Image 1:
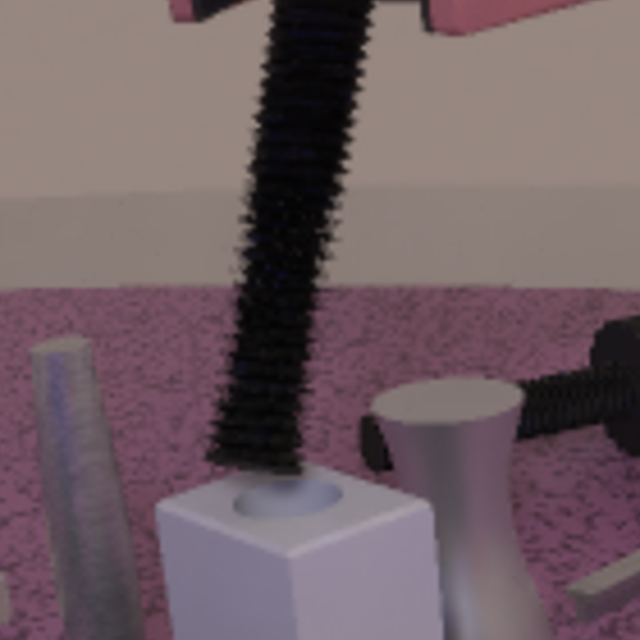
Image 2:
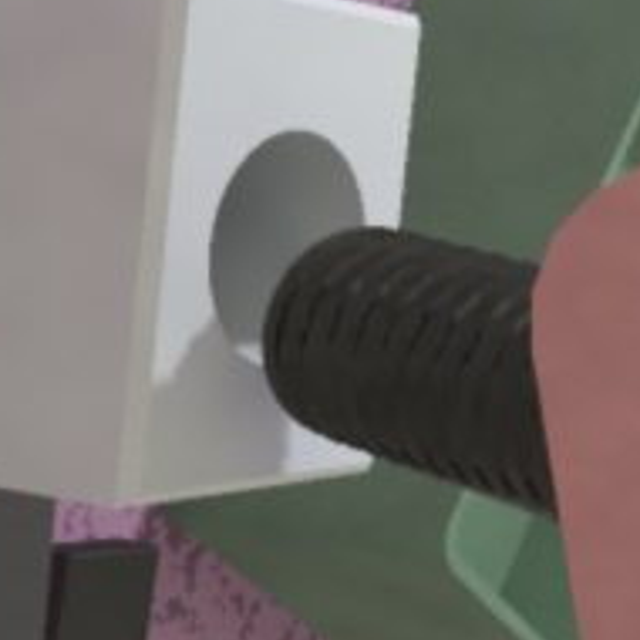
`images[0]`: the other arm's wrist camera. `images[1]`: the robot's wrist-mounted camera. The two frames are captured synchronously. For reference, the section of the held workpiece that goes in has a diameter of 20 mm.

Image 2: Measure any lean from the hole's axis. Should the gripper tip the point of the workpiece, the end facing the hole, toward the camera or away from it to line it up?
Toward the camera

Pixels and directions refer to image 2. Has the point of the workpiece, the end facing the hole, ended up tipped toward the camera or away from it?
Away from it

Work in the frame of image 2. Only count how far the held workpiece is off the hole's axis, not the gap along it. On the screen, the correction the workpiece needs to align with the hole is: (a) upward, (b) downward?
(a) upward

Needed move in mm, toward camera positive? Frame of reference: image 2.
3.2 mm

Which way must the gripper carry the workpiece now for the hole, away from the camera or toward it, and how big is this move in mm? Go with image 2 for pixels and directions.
Toward the camera, 3.2 mm.

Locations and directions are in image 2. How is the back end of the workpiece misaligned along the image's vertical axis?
Tilted down
